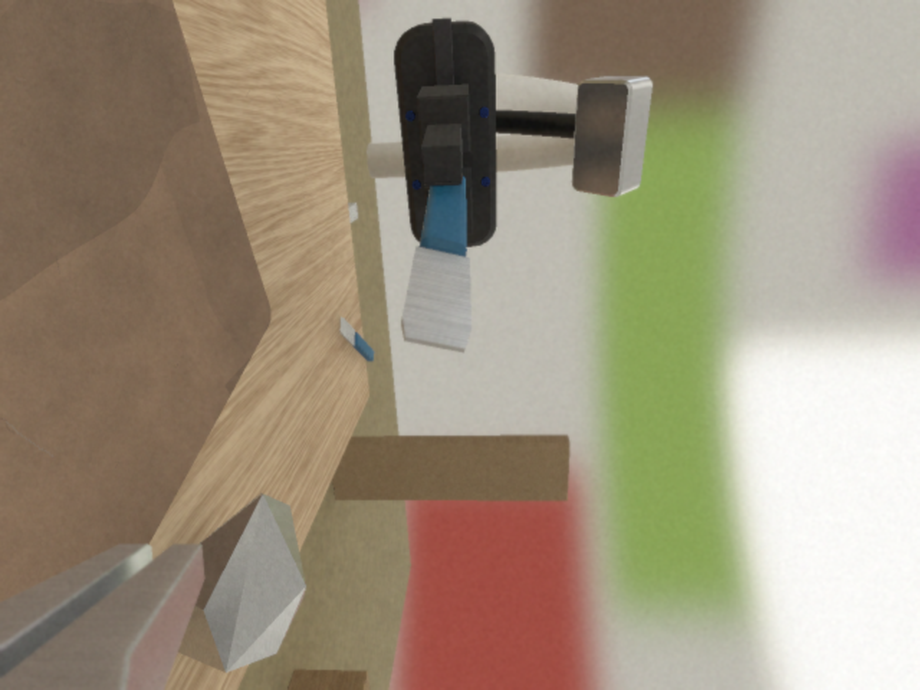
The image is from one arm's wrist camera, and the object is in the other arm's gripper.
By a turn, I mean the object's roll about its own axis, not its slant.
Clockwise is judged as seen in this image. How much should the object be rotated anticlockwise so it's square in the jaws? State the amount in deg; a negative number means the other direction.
16
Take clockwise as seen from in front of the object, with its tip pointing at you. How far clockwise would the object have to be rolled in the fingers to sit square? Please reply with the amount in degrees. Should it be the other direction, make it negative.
-16
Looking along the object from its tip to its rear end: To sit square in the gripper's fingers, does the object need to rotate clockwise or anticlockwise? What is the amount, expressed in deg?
anticlockwise, 16 degrees
